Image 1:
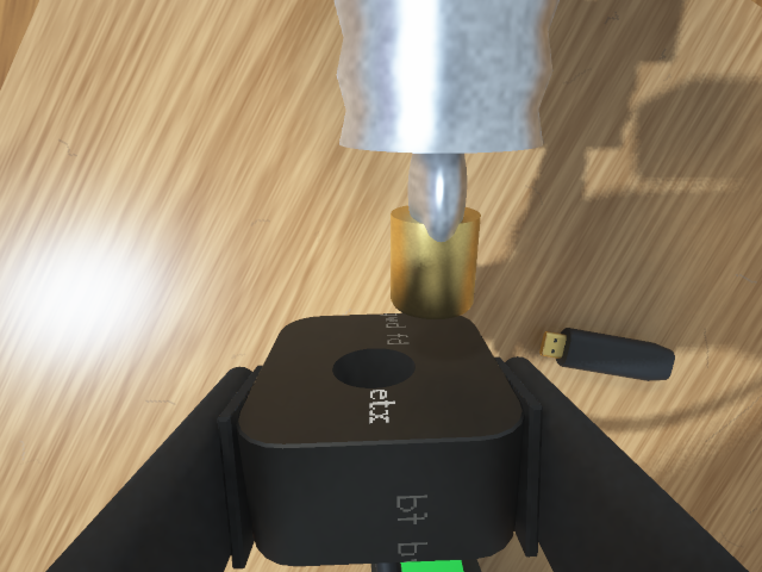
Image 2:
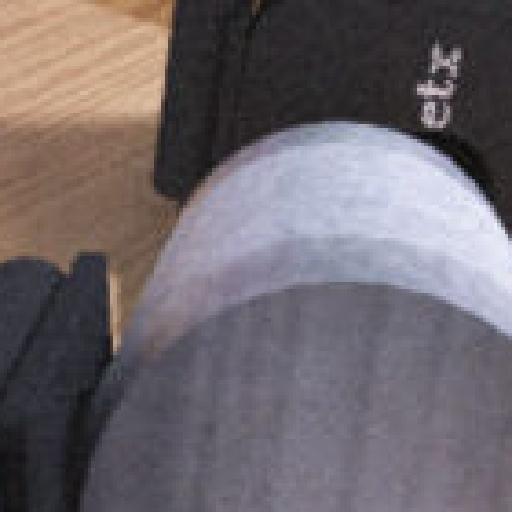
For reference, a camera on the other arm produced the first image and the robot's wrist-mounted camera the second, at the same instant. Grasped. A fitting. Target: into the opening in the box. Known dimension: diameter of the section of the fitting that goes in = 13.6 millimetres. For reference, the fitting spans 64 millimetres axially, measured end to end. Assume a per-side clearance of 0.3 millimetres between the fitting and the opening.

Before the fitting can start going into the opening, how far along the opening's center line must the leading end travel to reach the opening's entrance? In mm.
11.2 mm
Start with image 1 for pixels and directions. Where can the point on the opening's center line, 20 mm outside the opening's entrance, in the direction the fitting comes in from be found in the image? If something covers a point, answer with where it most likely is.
(369, 252)
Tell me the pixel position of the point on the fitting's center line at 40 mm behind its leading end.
(443, 20)
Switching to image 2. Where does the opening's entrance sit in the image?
(428, 196)
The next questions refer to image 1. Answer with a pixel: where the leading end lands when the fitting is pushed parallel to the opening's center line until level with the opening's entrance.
(431, 362)
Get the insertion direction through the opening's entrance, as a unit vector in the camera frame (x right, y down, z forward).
[0.03, 0.95, 0.30]
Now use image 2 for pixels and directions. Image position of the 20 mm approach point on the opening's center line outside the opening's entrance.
(445, 265)
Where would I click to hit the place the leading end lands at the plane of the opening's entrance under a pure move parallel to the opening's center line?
(334, 187)
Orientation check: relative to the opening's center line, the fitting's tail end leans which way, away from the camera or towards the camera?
towards
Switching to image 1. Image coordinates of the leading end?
(431, 301)
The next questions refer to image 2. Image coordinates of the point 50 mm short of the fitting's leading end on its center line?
(341, 426)
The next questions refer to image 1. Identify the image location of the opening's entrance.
(373, 366)
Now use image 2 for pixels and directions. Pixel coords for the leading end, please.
(335, 223)
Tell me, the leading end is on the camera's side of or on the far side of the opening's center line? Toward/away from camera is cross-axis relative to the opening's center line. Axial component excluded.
camera's side
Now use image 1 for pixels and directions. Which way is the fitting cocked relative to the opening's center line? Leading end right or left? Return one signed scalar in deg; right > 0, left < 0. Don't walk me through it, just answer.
-2
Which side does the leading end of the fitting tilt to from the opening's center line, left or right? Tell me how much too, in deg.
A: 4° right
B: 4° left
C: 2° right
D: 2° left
D
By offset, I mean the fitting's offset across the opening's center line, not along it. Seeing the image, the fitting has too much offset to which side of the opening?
The right
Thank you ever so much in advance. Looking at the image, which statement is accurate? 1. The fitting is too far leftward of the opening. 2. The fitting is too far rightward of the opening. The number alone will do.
2
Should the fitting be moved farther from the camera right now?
No
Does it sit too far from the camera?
Yes.
